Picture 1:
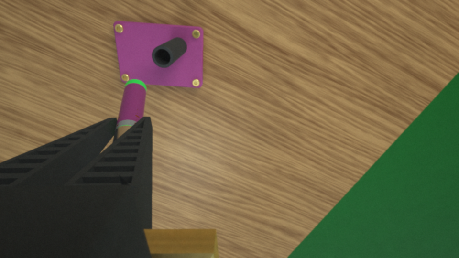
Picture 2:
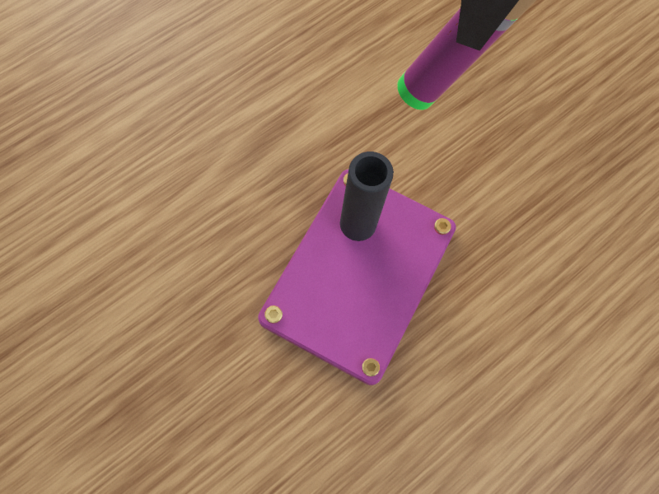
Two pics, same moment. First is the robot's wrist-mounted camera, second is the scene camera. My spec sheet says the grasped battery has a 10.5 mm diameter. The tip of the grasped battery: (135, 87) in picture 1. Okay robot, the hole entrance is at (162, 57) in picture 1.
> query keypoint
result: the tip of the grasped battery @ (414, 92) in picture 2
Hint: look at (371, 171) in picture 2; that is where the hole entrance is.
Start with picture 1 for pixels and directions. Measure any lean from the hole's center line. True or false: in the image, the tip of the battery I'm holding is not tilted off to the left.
False
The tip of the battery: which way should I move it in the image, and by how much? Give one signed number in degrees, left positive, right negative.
-12°
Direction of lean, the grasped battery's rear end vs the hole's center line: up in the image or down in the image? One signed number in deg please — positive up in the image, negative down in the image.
-18
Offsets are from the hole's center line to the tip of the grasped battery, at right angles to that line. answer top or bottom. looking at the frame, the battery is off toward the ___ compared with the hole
bottom
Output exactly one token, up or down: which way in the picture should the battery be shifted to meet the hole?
up
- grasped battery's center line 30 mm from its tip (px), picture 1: (129, 127)
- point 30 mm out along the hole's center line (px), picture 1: (148, 66)
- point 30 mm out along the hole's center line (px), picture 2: (382, 125)
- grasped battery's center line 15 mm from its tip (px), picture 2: (448, 56)
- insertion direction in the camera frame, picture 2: [-0.04, 0.32, 0.95]
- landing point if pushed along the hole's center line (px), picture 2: (387, 178)
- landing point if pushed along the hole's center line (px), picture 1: (163, 65)
